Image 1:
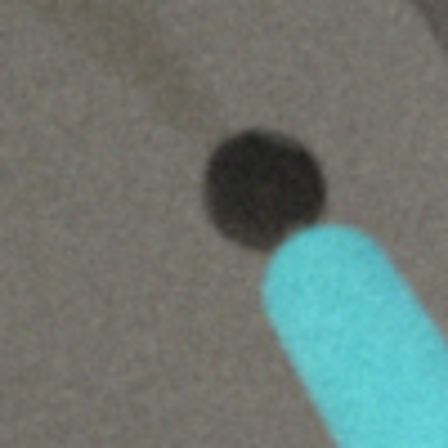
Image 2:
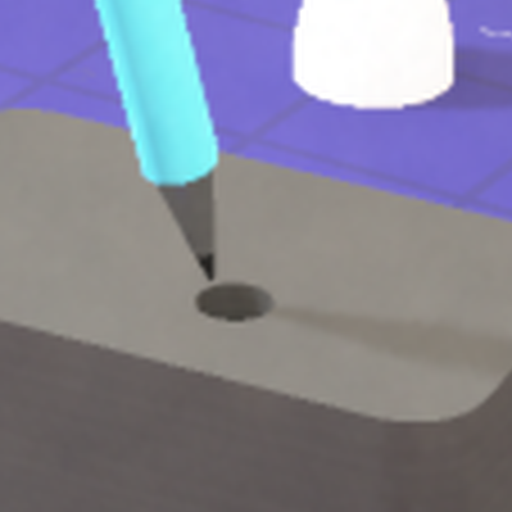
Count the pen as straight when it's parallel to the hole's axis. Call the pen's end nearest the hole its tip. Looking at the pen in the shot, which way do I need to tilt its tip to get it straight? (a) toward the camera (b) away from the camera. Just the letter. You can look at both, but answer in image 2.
a
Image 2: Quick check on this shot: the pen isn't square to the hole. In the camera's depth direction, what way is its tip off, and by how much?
Away from the camera, 7°
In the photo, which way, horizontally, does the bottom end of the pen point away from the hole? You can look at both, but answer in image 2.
Right
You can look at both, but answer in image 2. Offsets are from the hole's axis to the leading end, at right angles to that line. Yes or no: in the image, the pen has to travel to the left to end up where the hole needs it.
No
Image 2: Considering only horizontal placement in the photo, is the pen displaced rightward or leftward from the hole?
It's displaced leftward.
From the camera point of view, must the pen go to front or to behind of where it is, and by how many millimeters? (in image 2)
To front, 1 mm
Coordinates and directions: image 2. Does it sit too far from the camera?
Yes.
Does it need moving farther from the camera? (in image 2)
No.
